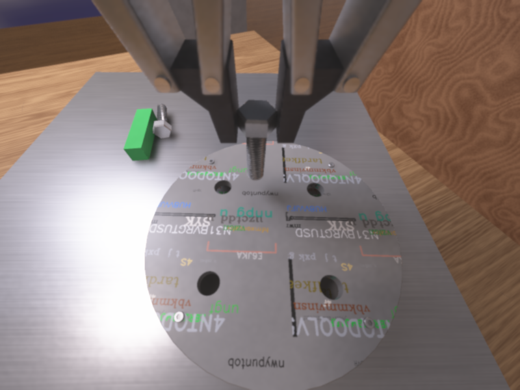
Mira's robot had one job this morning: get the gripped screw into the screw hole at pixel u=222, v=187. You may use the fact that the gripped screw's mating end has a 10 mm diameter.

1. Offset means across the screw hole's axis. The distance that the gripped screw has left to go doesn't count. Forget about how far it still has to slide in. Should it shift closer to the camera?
No
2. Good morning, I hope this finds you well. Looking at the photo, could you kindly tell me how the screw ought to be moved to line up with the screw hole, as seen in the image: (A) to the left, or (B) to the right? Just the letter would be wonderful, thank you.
A
